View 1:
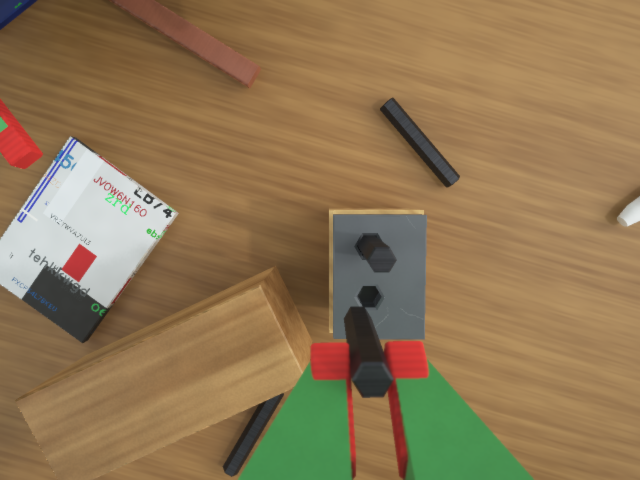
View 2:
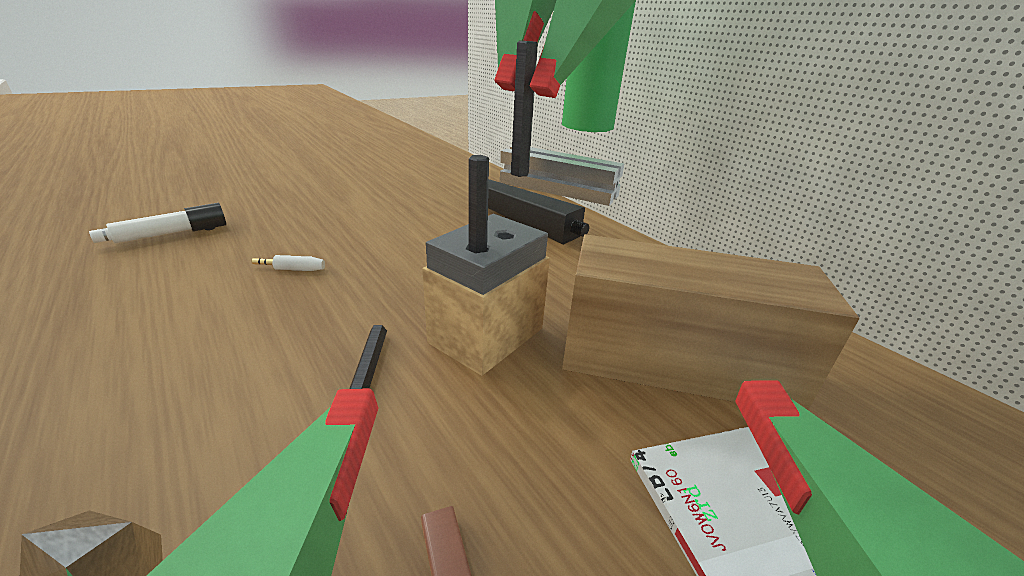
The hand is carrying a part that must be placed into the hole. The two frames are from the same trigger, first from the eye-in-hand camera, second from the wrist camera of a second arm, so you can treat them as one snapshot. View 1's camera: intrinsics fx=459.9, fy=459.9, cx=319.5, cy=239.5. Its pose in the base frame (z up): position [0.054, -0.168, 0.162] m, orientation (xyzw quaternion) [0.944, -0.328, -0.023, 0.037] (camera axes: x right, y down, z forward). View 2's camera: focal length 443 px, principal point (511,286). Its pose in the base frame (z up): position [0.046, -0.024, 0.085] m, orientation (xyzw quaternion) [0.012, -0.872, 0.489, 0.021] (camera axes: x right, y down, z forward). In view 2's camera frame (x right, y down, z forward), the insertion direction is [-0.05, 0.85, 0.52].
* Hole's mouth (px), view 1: (369,297)
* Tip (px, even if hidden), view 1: (357,317)
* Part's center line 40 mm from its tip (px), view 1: (369,367)
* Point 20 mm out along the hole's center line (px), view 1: (375,310)
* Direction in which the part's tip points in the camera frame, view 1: [0.02, -0.08, 1.00]
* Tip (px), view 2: (519,174)
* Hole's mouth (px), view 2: (505,234)
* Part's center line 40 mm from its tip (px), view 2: (526,63)
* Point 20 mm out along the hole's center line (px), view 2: (507,190)
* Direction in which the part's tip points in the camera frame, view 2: [-0.05, 0.85, 0.52]
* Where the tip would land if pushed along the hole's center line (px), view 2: (515,238)
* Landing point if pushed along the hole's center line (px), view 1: (352,297)
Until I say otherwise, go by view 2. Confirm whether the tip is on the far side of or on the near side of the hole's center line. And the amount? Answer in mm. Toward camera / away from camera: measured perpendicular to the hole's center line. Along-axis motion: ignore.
Near side, 3 mm
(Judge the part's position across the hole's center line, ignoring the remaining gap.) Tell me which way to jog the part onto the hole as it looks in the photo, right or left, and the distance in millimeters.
Left, 5 millimeters
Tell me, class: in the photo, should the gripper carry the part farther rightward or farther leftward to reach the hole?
It should carry it farther leftward.
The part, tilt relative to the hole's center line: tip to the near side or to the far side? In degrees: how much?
0°
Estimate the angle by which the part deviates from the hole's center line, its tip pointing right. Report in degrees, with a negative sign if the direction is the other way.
0
